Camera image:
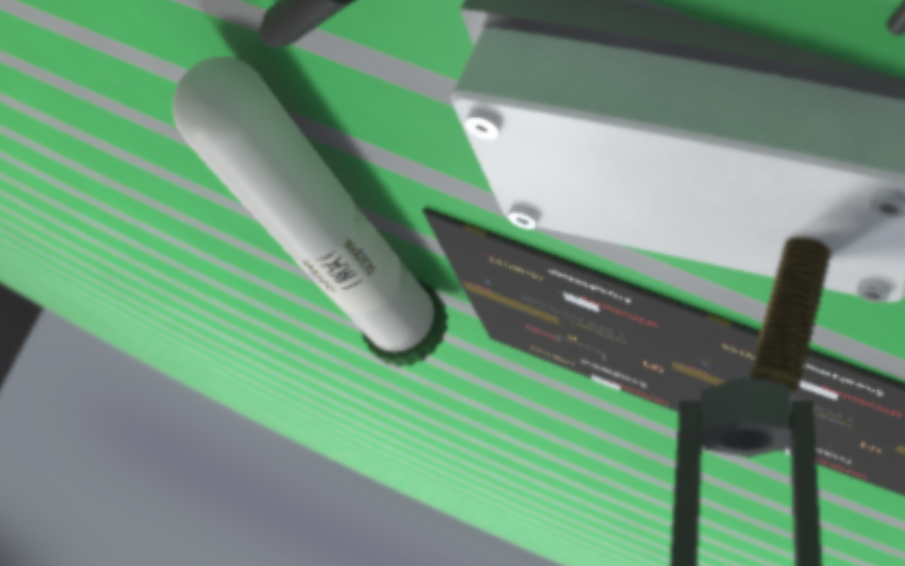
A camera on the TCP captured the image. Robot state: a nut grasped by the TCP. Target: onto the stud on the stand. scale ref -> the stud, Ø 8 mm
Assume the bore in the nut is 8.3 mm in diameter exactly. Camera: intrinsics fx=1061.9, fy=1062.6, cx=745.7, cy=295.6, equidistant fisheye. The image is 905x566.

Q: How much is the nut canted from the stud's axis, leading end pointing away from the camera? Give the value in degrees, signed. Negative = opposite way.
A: 6
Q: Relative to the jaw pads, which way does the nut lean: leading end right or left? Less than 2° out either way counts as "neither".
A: neither
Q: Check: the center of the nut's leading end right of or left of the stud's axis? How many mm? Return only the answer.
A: 3.4 mm left
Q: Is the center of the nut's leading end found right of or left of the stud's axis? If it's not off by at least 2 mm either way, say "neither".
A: left
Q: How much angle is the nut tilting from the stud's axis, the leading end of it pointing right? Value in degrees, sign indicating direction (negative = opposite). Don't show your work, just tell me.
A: -14
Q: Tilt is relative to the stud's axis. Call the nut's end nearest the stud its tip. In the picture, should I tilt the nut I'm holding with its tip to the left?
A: No
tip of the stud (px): (773, 383)
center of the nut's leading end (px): (746, 396)
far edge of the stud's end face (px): (771, 391)
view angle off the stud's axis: 71°
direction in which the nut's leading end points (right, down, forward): [0.00, -0.87, 0.49]
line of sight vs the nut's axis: 66°
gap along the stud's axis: 3.0 mm
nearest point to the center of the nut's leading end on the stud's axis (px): (768, 401)
